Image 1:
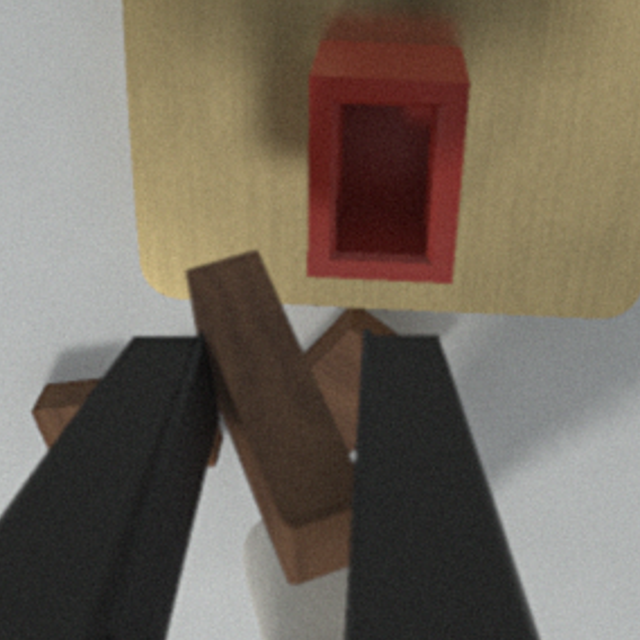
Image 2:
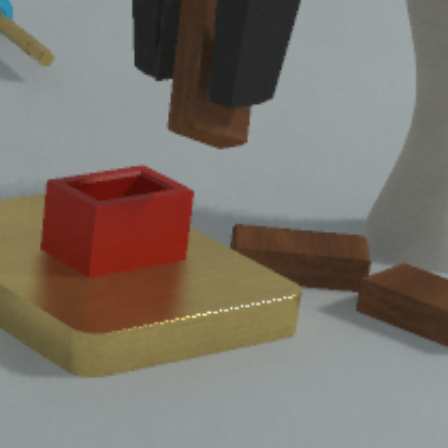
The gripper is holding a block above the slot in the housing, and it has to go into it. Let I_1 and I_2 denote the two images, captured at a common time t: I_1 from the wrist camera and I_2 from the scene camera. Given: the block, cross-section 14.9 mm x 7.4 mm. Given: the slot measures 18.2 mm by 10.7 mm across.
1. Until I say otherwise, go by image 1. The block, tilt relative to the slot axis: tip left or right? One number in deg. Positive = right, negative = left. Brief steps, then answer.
Tip at (225, 301)
20 mm back along its center line: (291, 464)
If it were straight, that would be at (188, 422)
The difference has a component of 107.2 px right
At about 11.31 px/mm, that's 107.2 / 11.31 = 9.5 mm
Its back end leans asin(9.5 / 20) = 28° that way, so its tip points left
Answer: -28
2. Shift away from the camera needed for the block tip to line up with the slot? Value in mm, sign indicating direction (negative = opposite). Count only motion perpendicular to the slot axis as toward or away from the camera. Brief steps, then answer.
Image 1: tip at (225, 301), slot at (384, 184)
Image 2: tip at (207, 138), slot at (120, 185)
Let g be the gap along the axis, d the offset away from image 1's camera, and s the offset to the right in image 1
s ≈ -14.4 mm
In image 1 it looks 12.5 mm out along the axis: 0.4 g + 0.9 d + 0.16 s = 12.5
In image 2 it looks 10.6 mm out along the axis: 0.95 g + 0.16 d + 0.28 s = 10.6
Solving: g = 13.7 mm, d = 10.4 mm
Answer: -10.4
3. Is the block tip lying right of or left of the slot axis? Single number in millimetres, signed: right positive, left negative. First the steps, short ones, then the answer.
Tip at (225, 301), slot at (384, 184)
Gap along the axis ≈ 13.8 mm
Pushed straight in, it lands at (244, 240)
Its miss has a component of 126.6 px left
Scale that way ≈ 8.81 px/mm
Offset = 126.6 / 8.81 = 14.4 mm
Answer: -14.4
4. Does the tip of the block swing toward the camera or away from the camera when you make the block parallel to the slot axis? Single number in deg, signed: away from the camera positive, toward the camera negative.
18
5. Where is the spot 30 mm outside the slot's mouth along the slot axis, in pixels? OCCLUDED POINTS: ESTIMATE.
(379, 330)
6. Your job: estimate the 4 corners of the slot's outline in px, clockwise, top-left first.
(338, 105), (438, 110), (427, 258), (334, 254)
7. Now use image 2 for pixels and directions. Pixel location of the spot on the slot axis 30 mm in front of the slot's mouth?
(135, 40)
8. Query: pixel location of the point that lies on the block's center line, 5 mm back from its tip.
(209, 114)
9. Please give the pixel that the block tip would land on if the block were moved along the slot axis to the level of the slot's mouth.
(198, 205)
